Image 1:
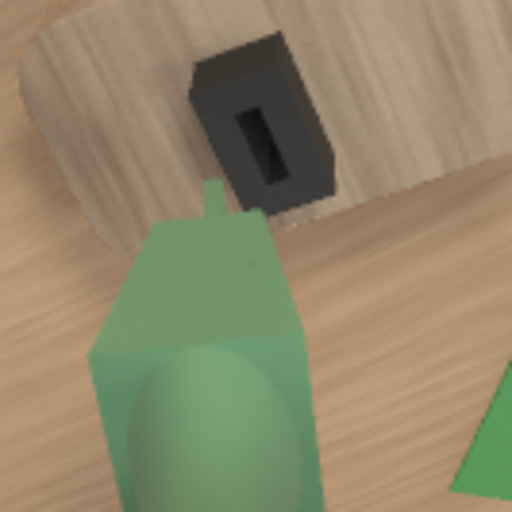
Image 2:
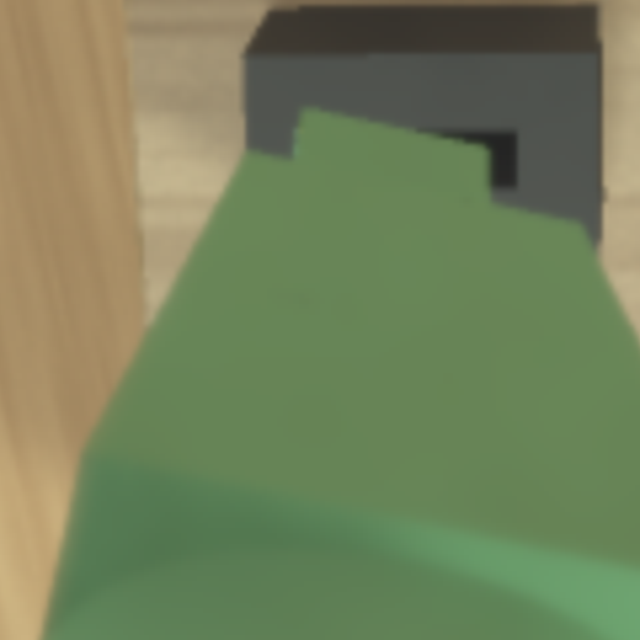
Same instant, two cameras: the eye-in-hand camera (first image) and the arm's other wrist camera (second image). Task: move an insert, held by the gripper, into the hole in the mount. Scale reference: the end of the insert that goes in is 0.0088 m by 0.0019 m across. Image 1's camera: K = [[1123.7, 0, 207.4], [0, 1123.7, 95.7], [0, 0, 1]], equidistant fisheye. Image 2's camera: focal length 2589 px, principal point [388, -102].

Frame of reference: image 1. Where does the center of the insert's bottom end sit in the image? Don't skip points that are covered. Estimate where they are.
[219, 215]
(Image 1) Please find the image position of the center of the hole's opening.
[263, 146]
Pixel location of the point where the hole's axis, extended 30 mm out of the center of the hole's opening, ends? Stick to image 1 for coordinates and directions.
[249, 294]
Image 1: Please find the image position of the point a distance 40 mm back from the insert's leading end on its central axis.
[216, 428]
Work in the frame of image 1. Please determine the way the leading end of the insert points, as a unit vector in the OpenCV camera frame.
[0.01, -0.31, 0.95]
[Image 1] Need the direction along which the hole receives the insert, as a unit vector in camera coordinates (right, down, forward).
[0.09, -0.42, 0.90]
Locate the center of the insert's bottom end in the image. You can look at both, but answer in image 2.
[390, 144]
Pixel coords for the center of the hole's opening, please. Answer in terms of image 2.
[420, 160]
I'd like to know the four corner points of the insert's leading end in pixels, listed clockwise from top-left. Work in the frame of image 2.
[307, 108], [482, 146], [473, 180], [299, 142]
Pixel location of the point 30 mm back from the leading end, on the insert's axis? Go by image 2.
[379, 482]
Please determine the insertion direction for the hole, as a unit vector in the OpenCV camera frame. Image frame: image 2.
[0.10, -0.20, 0.97]
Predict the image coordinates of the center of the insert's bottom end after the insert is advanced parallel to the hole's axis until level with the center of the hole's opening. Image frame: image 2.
[414, 72]
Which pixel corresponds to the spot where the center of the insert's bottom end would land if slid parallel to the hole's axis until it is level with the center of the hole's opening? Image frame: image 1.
[227, 161]
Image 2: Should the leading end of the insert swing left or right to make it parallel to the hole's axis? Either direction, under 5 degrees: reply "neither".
Right
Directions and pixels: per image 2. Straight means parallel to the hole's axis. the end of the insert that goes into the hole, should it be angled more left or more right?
right
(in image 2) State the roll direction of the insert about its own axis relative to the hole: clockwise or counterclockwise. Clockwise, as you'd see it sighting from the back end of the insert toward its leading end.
Clockwise
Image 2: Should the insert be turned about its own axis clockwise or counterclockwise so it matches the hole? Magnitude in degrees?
Counterclockwise, 15 degrees
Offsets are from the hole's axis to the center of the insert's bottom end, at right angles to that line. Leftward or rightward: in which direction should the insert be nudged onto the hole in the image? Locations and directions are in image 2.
Rightward
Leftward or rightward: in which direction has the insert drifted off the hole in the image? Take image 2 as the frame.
Leftward
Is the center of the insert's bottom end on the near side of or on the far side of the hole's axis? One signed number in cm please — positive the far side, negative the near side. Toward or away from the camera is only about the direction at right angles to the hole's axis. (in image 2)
-0.44
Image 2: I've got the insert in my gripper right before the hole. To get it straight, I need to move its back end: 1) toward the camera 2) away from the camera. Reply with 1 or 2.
1
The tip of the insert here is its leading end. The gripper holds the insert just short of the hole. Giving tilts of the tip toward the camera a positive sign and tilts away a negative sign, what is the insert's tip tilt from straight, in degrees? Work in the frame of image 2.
+5°
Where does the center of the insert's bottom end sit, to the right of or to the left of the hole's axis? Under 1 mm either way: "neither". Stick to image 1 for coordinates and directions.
Left
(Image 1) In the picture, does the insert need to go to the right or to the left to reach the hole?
It needs to go to the right.
